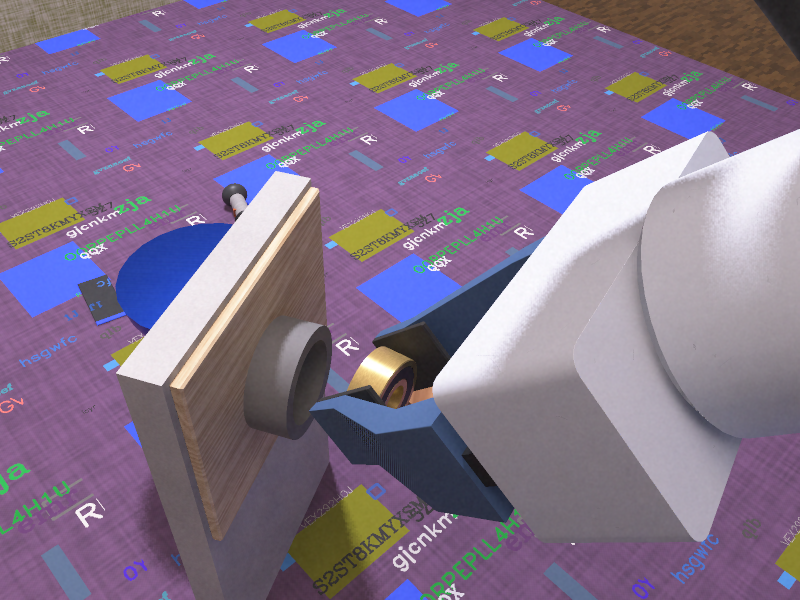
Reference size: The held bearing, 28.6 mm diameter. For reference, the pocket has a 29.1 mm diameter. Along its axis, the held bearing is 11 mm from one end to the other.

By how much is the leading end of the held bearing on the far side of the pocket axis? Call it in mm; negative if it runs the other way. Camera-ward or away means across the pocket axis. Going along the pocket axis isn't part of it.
-4

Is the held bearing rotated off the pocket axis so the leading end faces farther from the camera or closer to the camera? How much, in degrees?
Farther, 9°
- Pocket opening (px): (310, 382)
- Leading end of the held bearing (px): (366, 386)
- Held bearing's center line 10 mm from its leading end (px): (392, 400)
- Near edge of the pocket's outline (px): (297, 379)
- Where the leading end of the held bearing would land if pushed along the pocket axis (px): (310, 371)
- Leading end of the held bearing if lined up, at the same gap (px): (366, 397)
